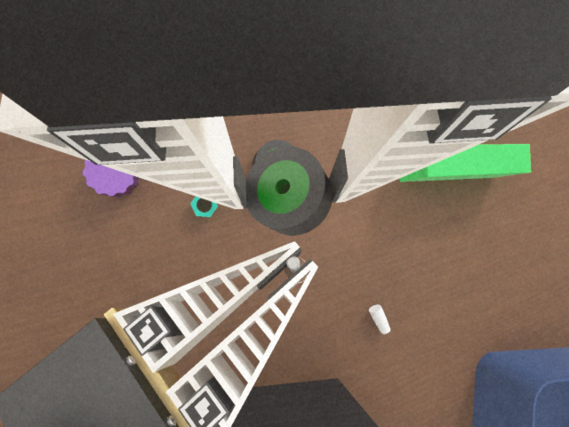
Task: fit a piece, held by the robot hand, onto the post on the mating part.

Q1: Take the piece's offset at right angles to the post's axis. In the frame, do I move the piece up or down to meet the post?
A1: down
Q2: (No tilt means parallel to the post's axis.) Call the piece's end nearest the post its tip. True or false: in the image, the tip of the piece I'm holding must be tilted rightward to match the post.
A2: False
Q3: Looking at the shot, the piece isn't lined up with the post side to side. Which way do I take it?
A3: Left
